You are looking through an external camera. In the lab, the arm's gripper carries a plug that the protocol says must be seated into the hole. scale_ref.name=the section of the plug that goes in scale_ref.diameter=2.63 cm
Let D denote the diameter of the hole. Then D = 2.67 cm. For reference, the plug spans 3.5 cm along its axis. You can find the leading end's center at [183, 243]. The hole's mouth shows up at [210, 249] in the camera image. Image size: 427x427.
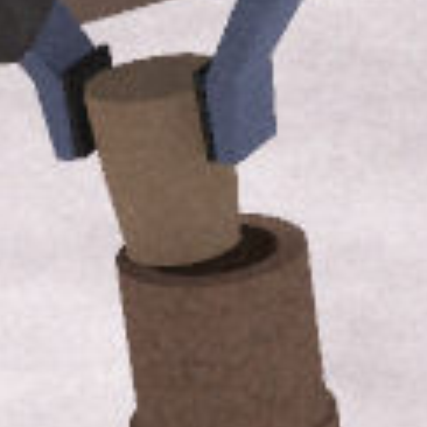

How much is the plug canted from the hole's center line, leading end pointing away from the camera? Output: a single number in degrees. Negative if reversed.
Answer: -1

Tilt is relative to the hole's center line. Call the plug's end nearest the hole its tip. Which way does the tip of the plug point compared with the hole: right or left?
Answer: Right

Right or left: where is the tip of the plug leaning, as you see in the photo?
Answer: right
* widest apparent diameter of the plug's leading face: 114 px
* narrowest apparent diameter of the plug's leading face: 40 px
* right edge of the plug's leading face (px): [240, 234]
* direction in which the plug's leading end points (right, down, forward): [0.20, 0.94, 0.28]
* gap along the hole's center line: 2 mm
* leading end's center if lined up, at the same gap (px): [209, 241]
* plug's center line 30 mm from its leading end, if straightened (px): [164, 101]
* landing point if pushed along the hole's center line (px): [185, 251]
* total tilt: 3 deg
